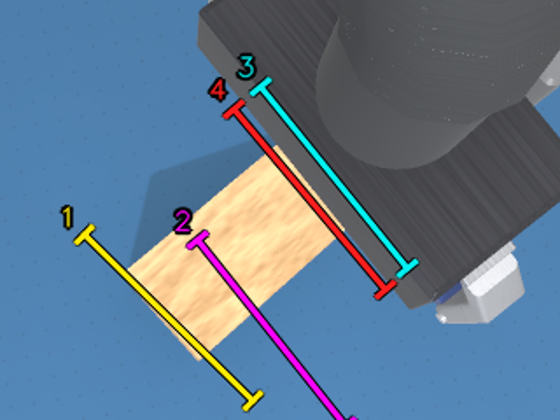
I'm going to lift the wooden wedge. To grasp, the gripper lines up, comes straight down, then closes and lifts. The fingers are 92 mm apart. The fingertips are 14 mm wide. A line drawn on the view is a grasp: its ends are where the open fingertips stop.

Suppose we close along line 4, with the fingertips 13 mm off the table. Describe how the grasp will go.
The fingers miss it, and close on air.
